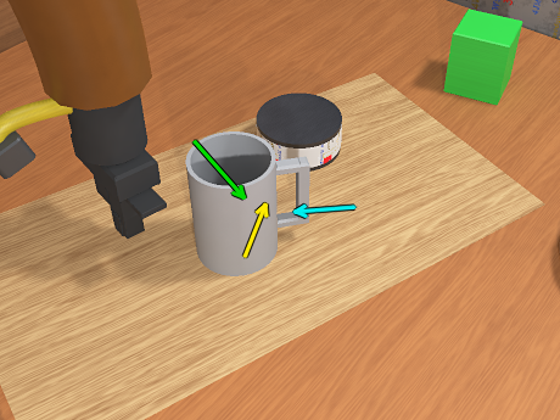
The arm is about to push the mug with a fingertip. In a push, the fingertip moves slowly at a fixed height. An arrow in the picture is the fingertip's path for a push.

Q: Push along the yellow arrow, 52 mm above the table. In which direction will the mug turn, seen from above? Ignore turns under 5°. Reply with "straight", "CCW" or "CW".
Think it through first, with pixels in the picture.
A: The push goes from [245, 255] to [265, 204].
In the picture, it goes mostly up.
The center of mass is at [242, 208]. Projected to the push's height, it's at [241, 201].
The push's line passes right of the center of mass.
Pushing up, right of the center of mass, turns it counterclockwise.
Answer: CCW
